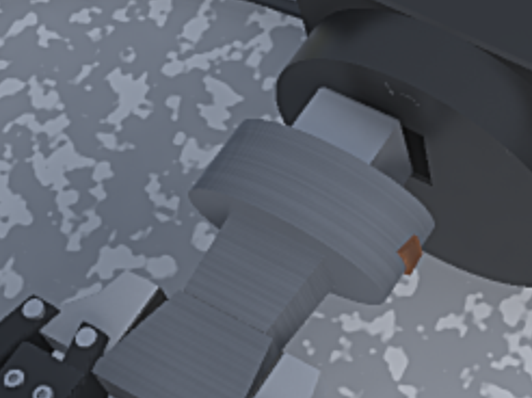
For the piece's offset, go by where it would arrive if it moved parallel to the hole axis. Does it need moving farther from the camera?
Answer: Yes.

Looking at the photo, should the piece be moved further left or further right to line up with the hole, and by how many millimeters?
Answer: Further right, 5 mm

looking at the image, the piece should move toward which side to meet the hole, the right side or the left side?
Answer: the right side
